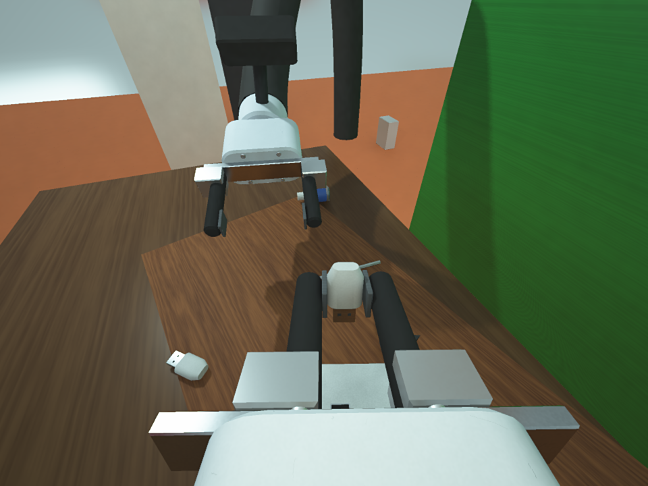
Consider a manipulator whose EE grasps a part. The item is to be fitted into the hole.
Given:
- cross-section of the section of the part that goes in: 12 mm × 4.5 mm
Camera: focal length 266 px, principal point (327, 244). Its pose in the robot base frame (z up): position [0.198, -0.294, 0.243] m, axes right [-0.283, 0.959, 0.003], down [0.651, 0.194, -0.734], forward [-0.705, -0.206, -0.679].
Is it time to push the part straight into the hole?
Yes. It's lined up and straight, so guide it straight in.
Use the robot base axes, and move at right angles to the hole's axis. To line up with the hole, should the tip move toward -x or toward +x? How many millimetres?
0 mm
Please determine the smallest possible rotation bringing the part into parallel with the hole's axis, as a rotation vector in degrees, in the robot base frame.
[0, 0, 0]
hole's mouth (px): (340, 408)
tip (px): (343, 319)
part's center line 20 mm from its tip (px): (344, 290)
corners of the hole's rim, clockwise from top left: (331, 404), (348, 404), (349, 411), (331, 411)
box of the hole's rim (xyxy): [331, 404, 349, 411]
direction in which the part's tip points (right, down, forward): [0.00, 0.88, 0.48]
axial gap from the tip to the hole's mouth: 83 mm
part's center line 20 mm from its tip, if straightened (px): (344, 290)
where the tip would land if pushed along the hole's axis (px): (340, 408)
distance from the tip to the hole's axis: 0 mm
